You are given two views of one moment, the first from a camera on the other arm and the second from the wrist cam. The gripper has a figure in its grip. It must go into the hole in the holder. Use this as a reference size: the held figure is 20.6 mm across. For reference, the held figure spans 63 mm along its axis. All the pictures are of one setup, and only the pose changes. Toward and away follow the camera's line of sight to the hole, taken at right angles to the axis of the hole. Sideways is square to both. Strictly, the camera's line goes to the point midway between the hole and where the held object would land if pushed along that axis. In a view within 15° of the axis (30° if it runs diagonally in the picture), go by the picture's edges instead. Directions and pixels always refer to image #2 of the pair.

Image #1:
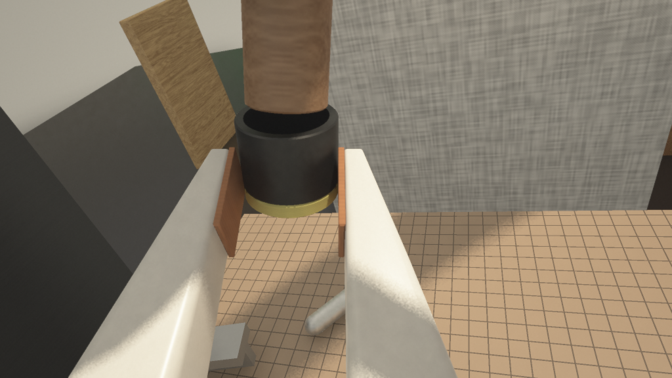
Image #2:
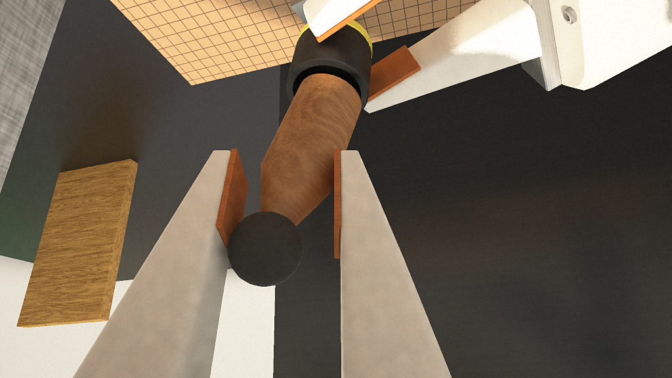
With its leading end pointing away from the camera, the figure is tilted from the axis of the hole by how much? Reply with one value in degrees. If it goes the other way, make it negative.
-4.2

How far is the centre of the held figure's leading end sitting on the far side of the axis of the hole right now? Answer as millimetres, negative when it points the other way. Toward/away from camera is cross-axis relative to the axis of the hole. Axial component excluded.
-1.8
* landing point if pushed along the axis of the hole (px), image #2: [331, 90]

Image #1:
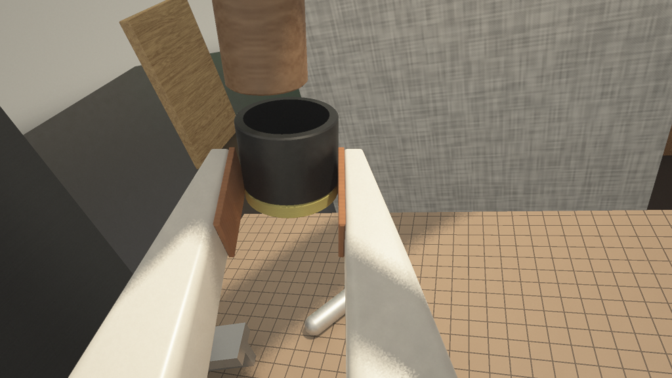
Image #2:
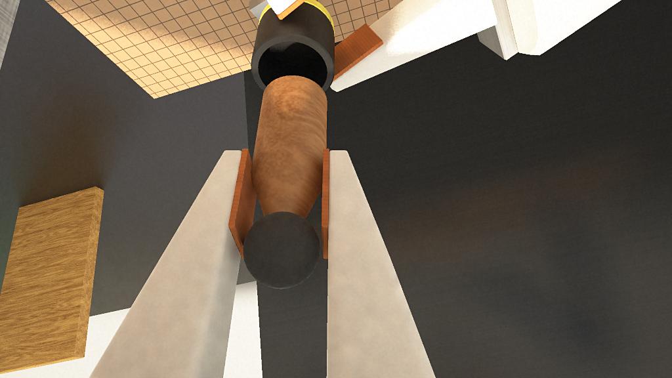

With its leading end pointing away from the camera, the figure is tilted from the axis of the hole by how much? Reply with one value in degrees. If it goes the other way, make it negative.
0.0

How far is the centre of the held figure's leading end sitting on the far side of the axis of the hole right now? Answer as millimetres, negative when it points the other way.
4.5
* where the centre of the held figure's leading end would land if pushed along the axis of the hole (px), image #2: [296, 83]

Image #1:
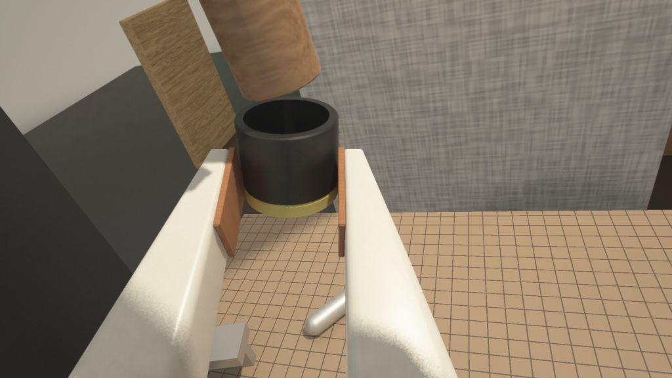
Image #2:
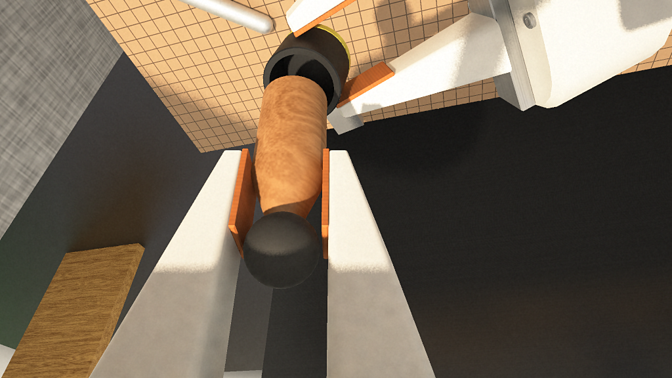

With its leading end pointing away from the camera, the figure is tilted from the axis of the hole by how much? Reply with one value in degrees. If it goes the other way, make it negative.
-7.5

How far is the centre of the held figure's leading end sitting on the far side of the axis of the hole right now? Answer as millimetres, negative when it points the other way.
0.6
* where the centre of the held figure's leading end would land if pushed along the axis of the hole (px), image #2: [301, 88]
